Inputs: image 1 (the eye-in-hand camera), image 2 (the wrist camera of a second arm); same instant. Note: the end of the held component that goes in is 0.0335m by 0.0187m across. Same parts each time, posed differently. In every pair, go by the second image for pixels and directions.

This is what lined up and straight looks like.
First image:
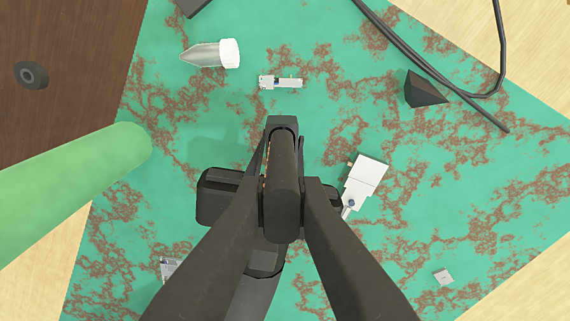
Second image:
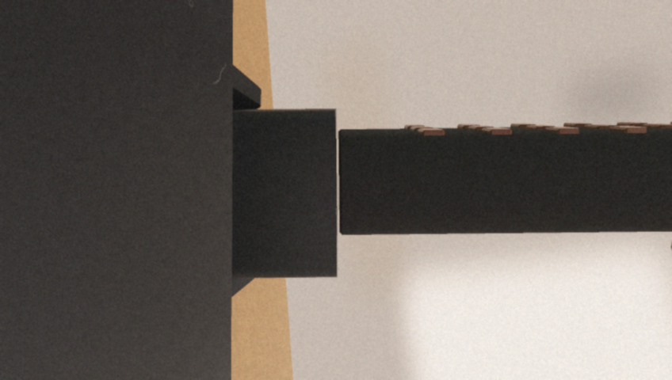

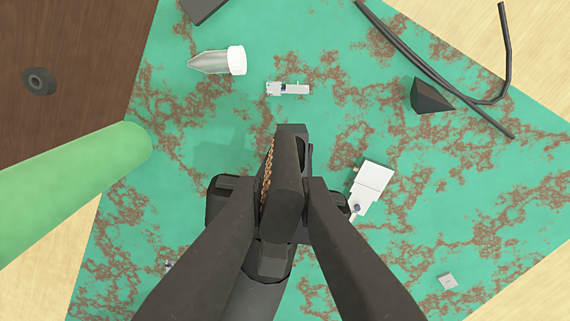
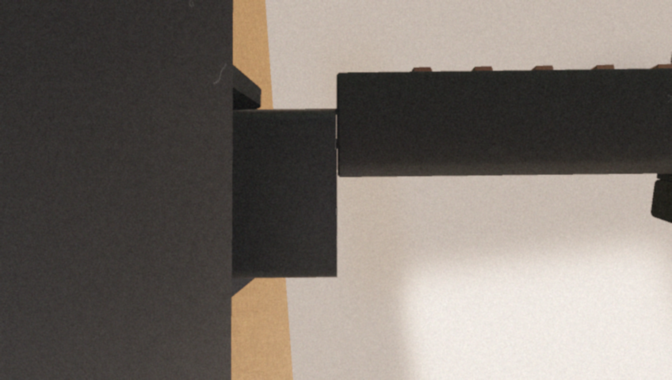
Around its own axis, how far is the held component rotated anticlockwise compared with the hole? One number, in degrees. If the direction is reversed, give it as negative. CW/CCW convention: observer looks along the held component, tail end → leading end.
-16
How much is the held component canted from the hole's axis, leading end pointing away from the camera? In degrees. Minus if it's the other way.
0

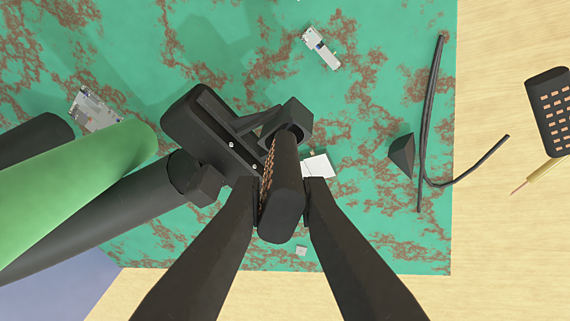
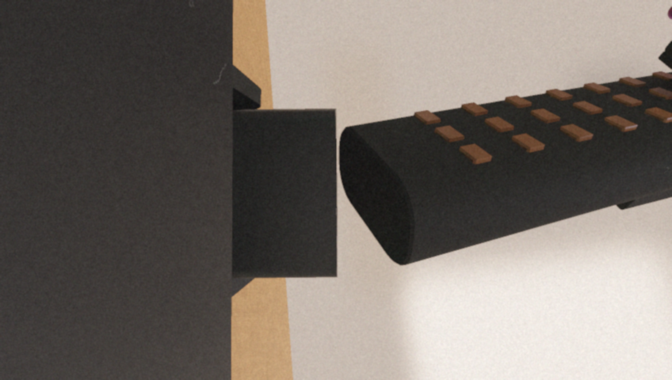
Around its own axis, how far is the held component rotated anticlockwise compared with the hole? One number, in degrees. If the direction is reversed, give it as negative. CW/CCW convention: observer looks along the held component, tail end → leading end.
23
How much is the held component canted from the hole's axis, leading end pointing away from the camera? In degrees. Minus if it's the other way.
-18

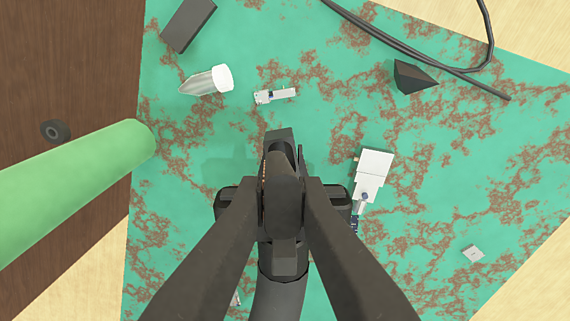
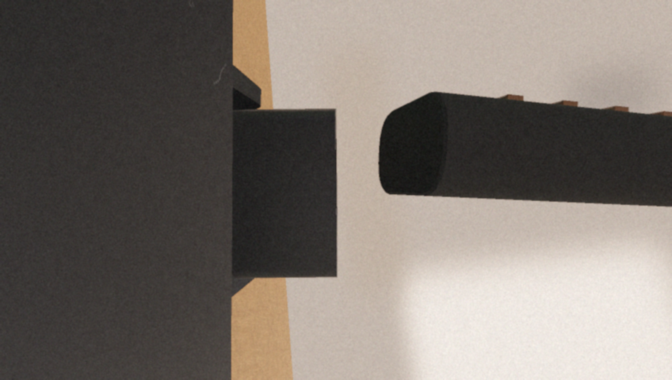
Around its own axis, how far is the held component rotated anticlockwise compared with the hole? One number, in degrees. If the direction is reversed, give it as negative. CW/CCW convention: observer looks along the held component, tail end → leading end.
-11
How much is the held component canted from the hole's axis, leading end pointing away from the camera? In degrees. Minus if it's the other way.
-13

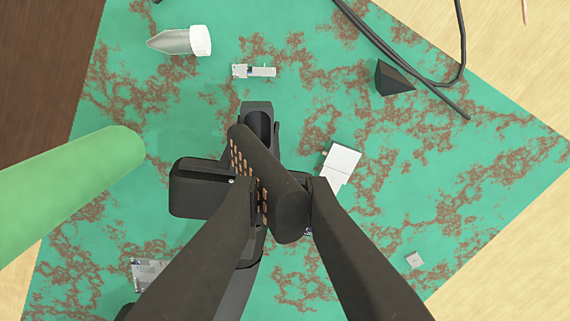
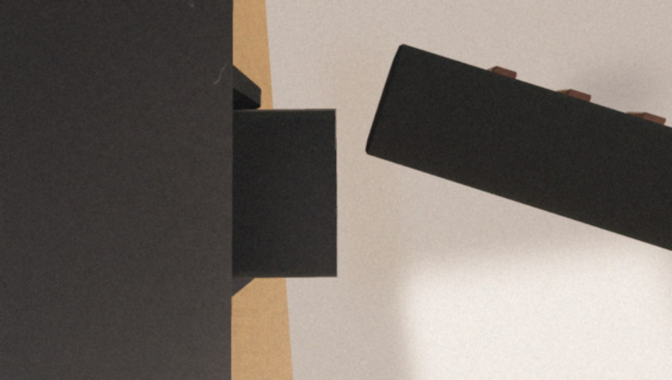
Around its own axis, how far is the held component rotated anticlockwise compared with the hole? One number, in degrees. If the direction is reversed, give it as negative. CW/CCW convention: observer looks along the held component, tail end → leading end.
1
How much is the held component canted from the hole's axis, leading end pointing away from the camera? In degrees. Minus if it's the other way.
3

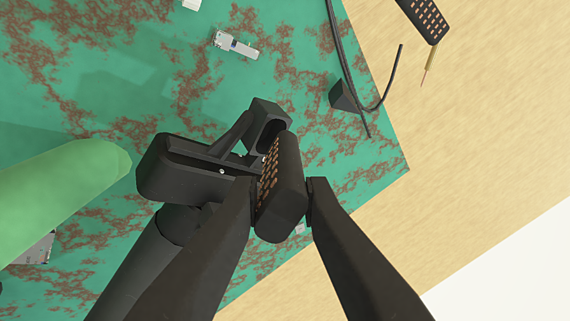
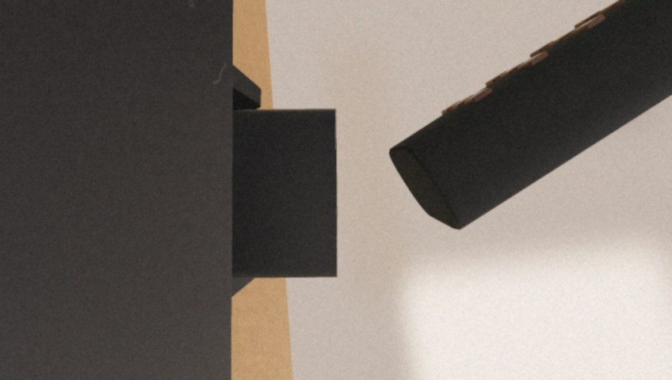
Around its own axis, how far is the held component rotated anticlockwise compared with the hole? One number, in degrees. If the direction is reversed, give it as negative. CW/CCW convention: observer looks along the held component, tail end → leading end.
-7
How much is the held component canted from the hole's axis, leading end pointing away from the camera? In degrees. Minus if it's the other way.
0
